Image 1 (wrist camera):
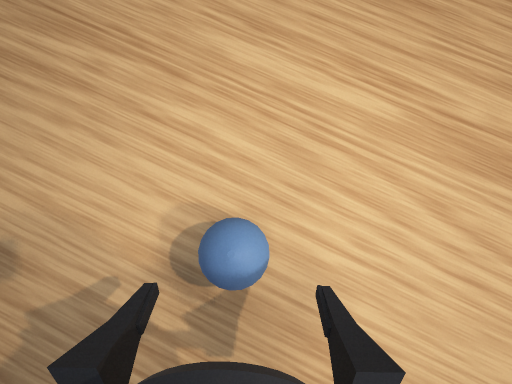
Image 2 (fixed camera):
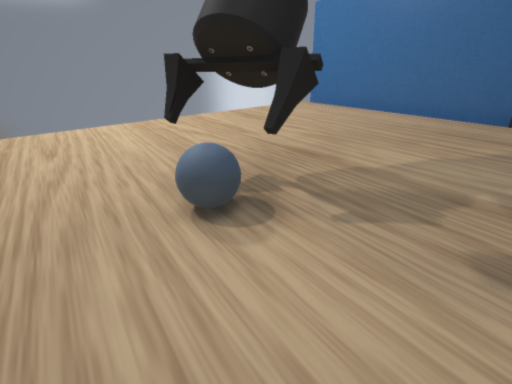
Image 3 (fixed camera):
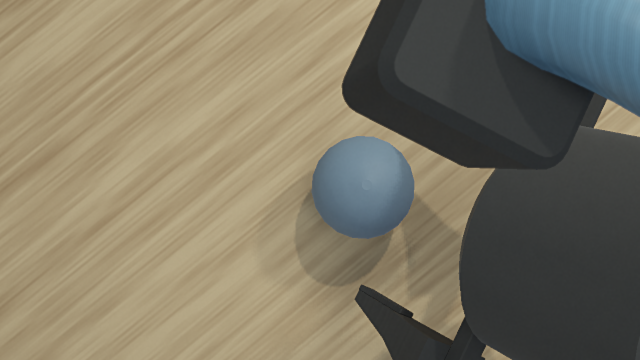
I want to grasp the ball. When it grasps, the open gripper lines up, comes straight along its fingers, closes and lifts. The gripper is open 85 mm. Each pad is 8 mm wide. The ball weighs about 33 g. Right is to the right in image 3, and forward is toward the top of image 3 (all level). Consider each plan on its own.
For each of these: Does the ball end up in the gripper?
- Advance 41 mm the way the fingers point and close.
Yes.
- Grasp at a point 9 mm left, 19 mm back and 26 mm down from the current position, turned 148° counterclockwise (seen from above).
No.
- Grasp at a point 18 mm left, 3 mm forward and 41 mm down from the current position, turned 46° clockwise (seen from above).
Yes.
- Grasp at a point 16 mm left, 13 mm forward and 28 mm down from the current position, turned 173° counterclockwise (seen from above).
Yes.
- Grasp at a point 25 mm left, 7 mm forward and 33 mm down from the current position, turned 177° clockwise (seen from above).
Yes.
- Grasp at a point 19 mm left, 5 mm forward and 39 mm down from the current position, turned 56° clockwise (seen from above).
Yes.
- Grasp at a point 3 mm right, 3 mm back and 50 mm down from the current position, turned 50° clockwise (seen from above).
No.
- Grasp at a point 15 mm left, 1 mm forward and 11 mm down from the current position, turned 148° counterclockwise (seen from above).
No.
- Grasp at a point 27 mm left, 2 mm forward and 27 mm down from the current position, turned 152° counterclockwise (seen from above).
Yes.
